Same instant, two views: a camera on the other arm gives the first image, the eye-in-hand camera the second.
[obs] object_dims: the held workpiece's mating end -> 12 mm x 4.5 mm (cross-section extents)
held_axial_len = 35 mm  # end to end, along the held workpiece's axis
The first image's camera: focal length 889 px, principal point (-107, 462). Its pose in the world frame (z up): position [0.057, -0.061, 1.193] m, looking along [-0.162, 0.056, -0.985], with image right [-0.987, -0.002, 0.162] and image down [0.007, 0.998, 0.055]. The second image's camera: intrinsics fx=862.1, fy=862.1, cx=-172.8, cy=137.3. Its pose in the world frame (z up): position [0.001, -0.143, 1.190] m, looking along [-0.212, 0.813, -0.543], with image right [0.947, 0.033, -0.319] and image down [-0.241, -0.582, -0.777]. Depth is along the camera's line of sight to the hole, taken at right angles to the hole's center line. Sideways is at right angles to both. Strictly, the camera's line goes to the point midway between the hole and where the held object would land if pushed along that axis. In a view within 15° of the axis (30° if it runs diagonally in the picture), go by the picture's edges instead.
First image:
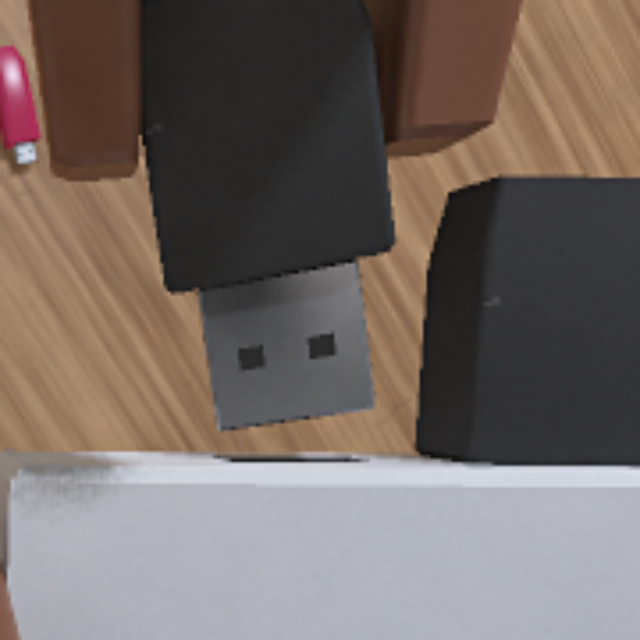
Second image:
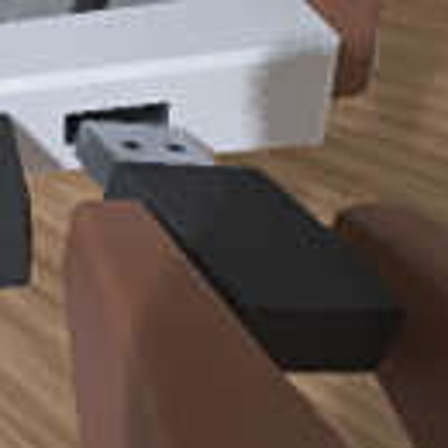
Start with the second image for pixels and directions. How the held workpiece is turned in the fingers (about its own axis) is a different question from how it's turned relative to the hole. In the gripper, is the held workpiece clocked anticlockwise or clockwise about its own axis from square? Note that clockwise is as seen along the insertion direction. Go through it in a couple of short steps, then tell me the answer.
Across its tip, its midline runs from (118, 156) to (130, 122)
Square in the fingers, that would run from (120, 156) to (127, 122)
So it's rolled about 7° clockwise
Answer: clockwise
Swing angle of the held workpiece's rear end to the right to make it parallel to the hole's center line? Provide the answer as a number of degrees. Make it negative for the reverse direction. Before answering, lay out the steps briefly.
Tip at (124, 140)
30 mm back along its center line: (280, 305)
If it were straight, that would be at (206, 327)
The difference has a component of 77.2 px to the right
At about 12.33 px/mm, that's 77.2 / 12.33 = 6.3 mm
Its rear end leans asin(6.3 / 30) = 12° that way, so its tip points to the left
Answer: -12
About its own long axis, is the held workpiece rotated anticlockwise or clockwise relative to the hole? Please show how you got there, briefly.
Across its tip, its midline runs from (118, 156) to (130, 122)
Matched to the hole, that would run from (124, 156) to (124, 123)
So it's rolled about 18° clockwise
Answer: clockwise
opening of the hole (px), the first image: (290, 459)
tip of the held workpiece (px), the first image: (292, 417)
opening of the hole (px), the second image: (116, 124)
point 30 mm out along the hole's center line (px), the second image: (193, 299)
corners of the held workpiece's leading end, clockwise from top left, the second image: (82, 119), (177, 125), (164, 159), (71, 154)
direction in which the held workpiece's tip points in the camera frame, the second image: [-0.15, -0.47, 0.87]
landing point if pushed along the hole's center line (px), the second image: (117, 123)
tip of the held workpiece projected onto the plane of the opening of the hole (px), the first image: (289, 459)
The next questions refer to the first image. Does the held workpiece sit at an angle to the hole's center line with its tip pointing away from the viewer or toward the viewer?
away
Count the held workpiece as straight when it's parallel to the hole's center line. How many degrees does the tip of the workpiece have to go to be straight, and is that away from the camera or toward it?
7°, toward the camera
